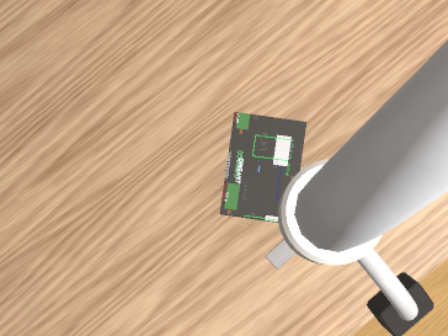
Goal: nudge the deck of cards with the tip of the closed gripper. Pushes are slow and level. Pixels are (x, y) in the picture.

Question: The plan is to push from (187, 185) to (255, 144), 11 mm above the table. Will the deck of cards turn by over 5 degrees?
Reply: Yes
